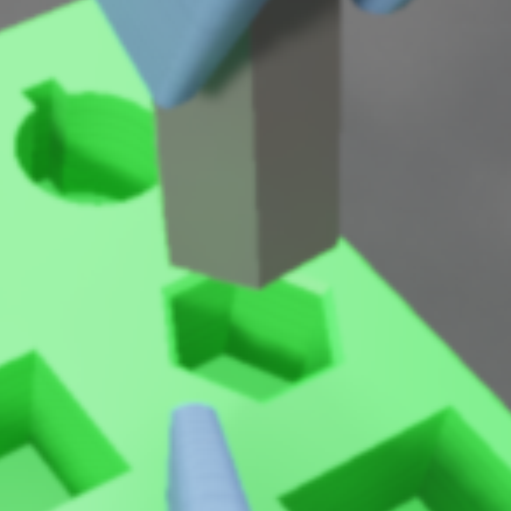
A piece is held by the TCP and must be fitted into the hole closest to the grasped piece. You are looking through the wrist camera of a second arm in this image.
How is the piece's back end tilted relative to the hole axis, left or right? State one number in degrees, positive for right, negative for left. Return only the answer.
-9.7
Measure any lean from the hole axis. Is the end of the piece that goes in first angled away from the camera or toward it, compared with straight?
toward
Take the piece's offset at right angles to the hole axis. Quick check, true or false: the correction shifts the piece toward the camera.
False
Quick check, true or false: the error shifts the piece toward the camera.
True
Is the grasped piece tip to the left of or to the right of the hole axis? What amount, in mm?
Left, 3 mm
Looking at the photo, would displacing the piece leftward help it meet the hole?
No
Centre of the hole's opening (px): (252, 324)
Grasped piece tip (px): (247, 223)
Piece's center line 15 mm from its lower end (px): (242, 106)
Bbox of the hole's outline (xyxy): [171, 260, 334, 391]
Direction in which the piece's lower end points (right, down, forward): [0.12, 0.65, 0.75]
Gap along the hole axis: 21 mm
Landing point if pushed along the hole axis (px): (223, 353)
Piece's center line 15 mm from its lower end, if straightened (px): (268, 115)
